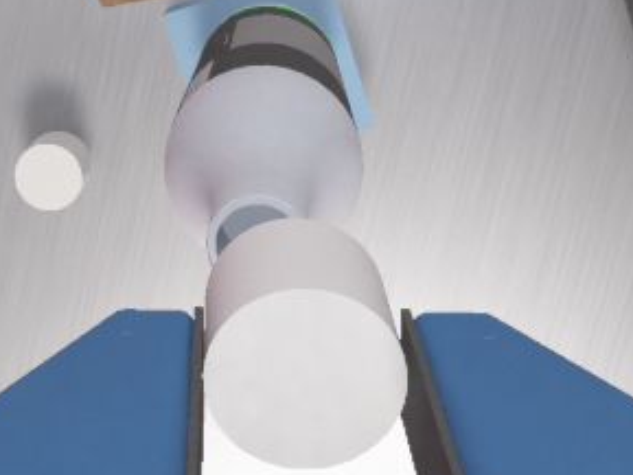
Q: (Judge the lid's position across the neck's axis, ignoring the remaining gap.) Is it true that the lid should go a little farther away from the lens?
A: Yes
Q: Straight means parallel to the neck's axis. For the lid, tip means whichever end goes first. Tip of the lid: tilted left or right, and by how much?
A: Left by 3°
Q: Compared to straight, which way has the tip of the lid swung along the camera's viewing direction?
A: Toward the camera
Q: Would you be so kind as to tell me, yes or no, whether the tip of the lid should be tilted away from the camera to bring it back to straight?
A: Yes
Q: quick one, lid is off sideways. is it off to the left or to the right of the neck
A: to the right
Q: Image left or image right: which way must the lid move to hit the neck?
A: Image left
